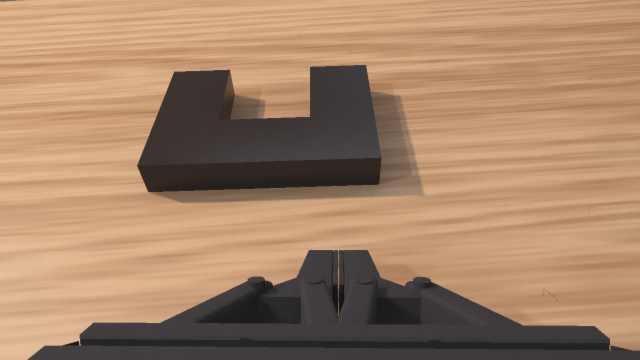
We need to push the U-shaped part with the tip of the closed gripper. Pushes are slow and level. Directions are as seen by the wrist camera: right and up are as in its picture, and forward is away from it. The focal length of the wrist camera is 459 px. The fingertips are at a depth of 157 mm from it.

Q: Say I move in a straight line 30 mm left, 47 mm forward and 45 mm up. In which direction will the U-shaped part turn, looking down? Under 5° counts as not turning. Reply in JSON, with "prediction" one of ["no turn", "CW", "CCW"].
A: {"prediction": "no turn"}

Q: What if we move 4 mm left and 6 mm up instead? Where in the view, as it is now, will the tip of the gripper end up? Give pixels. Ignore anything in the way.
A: [328, 246]

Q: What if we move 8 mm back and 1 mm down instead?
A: [339, 271]

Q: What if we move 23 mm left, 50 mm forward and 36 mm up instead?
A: [282, 163]
